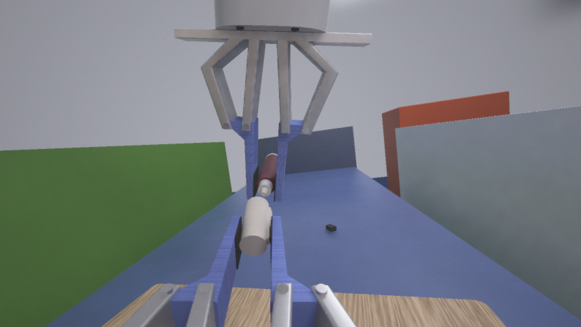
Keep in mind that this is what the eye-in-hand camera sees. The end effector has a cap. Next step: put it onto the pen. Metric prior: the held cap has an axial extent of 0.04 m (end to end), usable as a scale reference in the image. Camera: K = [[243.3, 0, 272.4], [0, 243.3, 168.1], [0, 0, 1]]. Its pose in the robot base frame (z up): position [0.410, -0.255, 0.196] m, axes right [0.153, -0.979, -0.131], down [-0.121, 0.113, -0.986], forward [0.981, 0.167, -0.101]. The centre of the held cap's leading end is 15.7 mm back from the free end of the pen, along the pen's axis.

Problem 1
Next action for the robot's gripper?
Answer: Swing the cap's back end 6° to the left and 2° nearer to the camera, pivoting on its leading end. Shift the cap 2 mm to the right and 1 mm nearer to the camera. Then guide it straight on.
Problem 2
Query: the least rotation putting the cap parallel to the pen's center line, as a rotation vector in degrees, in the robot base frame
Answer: [1, 5, -5]
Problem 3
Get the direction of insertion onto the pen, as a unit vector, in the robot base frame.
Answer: [0.96, 0.00, 0.29]
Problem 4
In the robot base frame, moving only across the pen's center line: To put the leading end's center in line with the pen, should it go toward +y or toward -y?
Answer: -y
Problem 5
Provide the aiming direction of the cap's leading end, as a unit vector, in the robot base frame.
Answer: [0.93, 0.09, 0.37]
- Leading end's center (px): [257, 205]
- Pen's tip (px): [263, 194]
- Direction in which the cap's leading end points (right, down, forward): [0.01, -0.46, 0.89]
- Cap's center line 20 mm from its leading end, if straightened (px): [252, 221]
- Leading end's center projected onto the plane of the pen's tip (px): [260, 195]
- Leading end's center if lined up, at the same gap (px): [260, 204]
